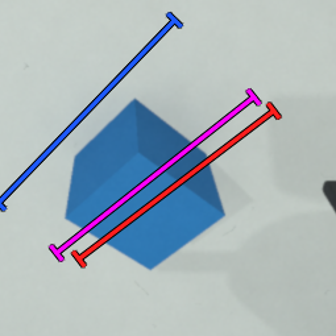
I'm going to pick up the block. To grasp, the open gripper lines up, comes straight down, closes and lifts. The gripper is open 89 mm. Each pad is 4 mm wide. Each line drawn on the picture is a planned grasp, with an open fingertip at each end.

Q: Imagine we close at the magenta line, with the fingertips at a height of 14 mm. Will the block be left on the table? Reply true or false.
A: false
